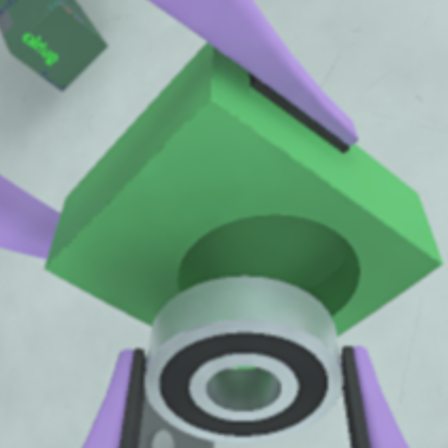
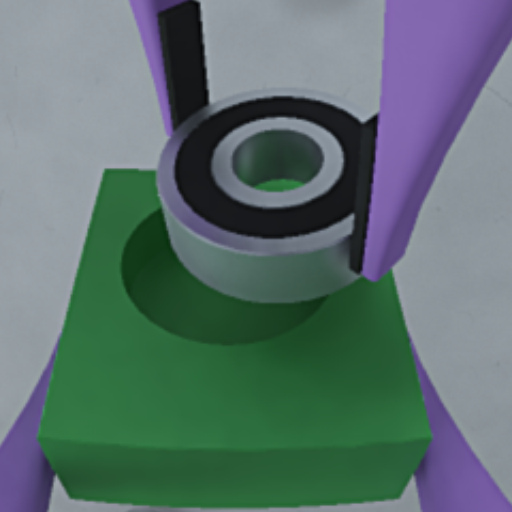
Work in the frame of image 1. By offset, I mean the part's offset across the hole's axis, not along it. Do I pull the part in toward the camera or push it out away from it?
Pull it in toward the camera, 6.5 mm.

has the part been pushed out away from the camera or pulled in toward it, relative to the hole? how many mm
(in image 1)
pushed out away from the camera, 6.5 mm

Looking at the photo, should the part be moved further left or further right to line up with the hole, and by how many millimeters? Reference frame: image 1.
Further right, 5.9 mm

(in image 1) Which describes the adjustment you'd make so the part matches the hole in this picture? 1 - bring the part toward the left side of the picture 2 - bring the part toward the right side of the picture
2

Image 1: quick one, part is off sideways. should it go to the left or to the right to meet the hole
to the right

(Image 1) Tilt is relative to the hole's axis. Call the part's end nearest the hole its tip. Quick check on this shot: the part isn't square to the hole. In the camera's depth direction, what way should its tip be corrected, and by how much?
Toward the camera, 7°
